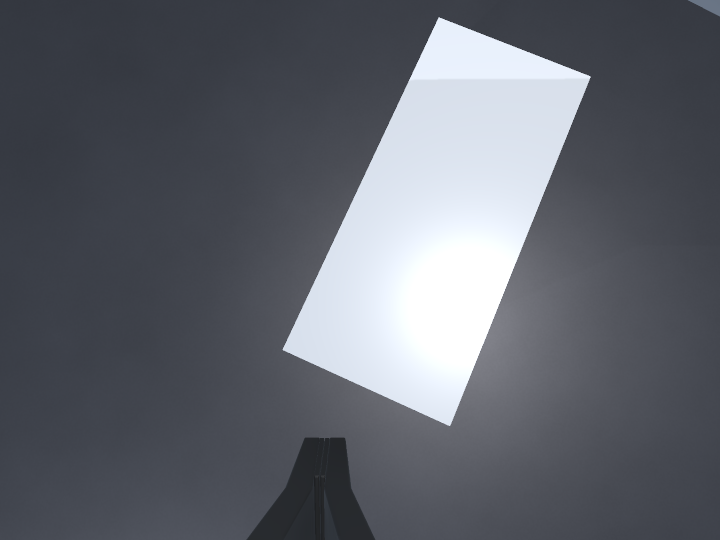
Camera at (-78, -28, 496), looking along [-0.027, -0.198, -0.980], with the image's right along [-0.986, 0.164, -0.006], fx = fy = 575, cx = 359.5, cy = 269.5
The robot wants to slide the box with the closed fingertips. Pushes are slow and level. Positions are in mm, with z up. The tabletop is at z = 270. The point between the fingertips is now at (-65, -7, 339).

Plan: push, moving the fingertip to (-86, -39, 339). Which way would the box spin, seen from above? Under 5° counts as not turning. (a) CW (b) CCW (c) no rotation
c
